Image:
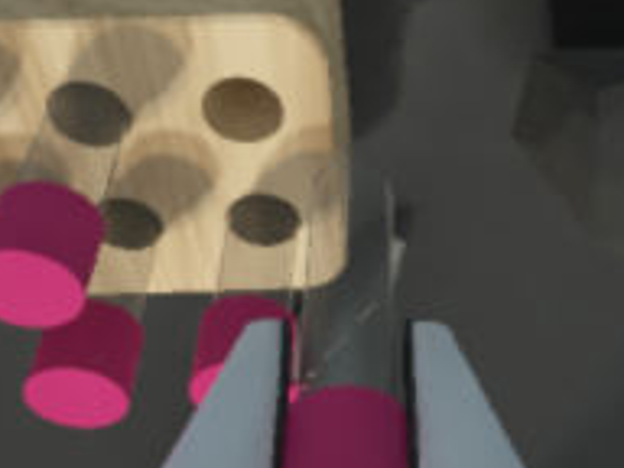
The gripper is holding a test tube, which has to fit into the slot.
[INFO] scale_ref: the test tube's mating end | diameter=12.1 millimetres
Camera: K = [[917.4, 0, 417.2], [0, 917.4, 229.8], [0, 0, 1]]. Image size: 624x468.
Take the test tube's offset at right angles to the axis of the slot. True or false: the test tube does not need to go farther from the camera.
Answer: True
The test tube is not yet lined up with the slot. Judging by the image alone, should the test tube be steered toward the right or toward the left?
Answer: Toward the left
